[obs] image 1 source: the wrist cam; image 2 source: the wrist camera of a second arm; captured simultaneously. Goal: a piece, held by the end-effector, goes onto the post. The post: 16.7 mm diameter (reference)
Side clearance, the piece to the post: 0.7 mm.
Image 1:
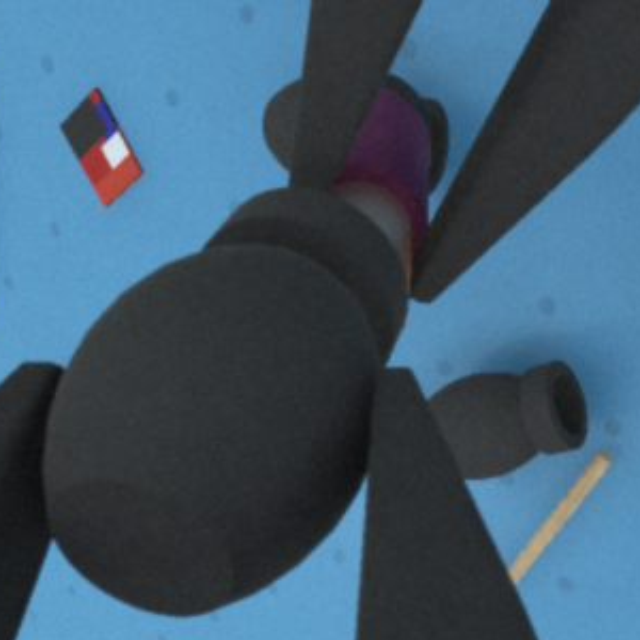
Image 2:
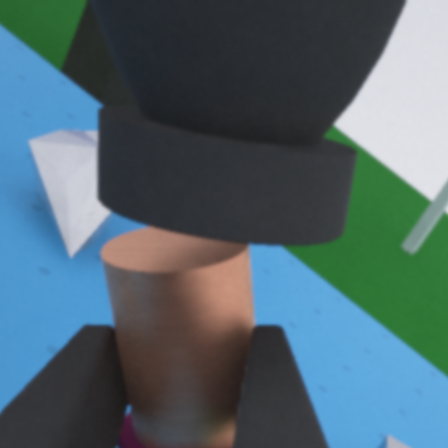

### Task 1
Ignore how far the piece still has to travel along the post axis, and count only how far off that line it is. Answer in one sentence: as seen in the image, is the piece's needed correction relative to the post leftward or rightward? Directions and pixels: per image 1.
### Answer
Its needed correction is rightward.
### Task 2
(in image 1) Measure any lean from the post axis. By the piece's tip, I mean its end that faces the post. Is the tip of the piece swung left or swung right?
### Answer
It's swung right.
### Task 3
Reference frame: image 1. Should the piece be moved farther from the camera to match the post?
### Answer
Yes
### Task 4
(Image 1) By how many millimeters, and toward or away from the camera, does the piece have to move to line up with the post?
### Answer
5 mm away from the camera.
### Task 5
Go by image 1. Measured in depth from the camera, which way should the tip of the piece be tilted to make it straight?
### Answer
Away from the camera
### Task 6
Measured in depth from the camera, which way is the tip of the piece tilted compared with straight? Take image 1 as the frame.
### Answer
Toward the camera
